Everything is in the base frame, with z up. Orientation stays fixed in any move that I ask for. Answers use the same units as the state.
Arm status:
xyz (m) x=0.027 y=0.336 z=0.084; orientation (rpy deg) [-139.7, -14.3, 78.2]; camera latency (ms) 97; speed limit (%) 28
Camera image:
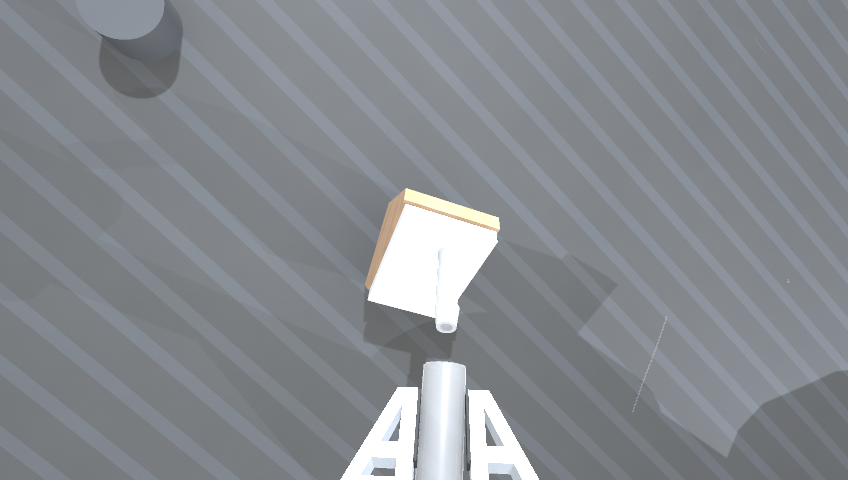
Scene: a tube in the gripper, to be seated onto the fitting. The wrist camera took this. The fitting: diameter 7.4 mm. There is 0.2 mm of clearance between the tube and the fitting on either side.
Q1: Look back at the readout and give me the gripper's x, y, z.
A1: x=0.027 y=0.336 z=0.084

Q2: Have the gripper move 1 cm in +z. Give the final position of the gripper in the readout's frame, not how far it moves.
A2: x=0.027 y=0.336 z=0.094
